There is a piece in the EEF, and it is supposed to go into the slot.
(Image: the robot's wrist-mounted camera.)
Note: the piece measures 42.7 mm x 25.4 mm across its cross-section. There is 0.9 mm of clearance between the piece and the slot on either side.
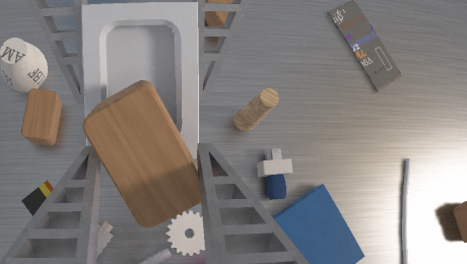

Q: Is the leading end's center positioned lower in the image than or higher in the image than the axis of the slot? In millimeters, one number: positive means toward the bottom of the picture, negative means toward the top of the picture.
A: 21.9

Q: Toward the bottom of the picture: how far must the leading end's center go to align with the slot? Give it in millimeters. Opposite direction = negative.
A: -21.9

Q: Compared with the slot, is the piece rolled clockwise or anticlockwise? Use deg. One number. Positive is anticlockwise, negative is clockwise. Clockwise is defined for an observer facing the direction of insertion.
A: 28

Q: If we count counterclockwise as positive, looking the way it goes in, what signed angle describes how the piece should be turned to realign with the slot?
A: -28°

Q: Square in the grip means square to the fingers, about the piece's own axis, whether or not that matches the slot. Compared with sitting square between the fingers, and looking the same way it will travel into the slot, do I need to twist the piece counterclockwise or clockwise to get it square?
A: clockwise

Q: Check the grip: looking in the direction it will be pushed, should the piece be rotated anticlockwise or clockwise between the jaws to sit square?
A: It should be rotated clockwise between the jaws.

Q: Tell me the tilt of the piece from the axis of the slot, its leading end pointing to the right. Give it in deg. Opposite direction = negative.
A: 0

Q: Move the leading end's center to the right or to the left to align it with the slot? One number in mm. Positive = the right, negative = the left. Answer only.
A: -1.8

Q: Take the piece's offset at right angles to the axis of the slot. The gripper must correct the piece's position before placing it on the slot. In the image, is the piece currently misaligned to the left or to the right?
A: To the right
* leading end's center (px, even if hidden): (145, 140)
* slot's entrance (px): (141, 82)
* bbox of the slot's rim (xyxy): [104, 24, 177, 139]
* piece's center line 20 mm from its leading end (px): (145, 151)
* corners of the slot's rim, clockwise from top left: (104, 25), (175, 24), (177, 138), (107, 139)
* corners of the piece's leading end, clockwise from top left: (92, 109), (147, 78), (197, 171), (144, 199)
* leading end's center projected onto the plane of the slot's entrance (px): (145, 138)
